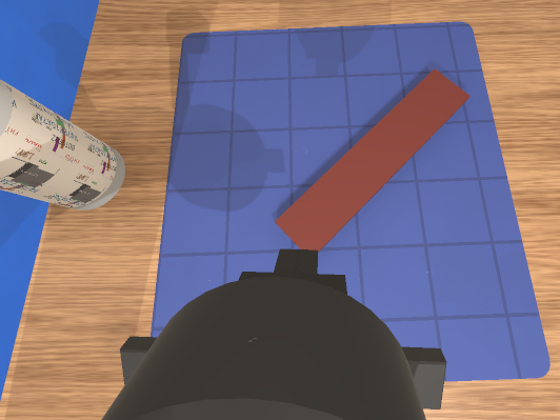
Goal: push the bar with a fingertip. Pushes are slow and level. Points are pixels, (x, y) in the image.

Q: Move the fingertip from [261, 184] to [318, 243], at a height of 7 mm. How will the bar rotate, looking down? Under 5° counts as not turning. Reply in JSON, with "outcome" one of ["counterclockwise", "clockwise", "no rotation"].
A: {"outcome": "counterclockwise"}
